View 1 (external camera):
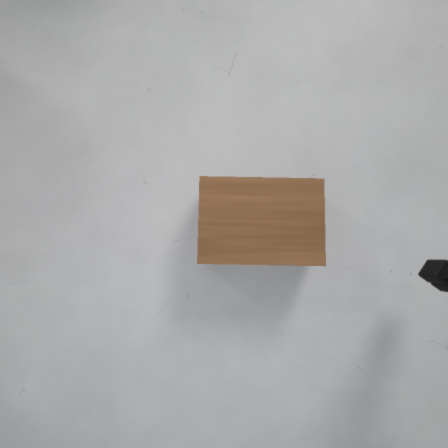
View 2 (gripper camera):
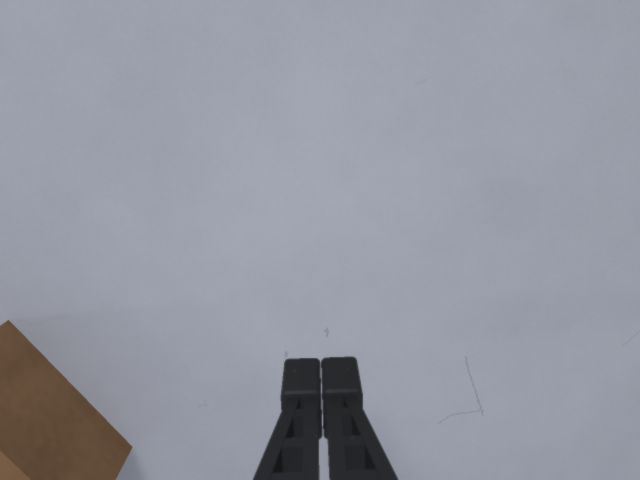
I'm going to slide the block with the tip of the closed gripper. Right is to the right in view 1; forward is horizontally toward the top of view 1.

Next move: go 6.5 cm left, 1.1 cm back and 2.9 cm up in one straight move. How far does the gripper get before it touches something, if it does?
All the way
